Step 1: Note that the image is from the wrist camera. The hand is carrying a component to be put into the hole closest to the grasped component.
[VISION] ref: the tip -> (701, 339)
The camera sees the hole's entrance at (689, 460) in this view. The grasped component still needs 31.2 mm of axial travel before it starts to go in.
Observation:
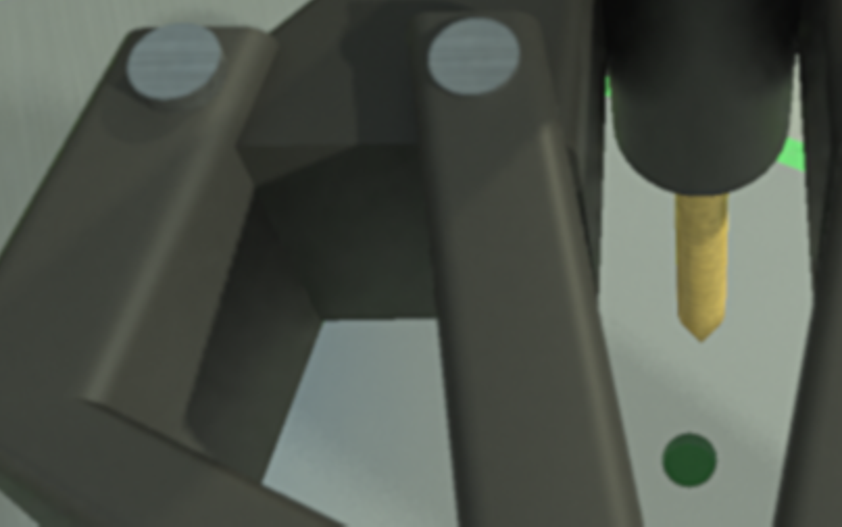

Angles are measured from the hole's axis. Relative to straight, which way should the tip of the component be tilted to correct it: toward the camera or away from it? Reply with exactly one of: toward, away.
toward

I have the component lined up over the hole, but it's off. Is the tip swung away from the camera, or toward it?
Away from the camera.

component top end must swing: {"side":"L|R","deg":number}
{"side":"R","deg":2}

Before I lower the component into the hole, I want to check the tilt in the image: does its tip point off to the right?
Yes

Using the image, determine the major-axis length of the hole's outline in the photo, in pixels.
56 px

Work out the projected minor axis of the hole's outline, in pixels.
55 px

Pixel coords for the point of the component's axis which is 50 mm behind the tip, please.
(701, 56)

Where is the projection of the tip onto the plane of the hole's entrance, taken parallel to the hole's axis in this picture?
(692, 464)

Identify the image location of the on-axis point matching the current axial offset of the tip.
(698, 334)
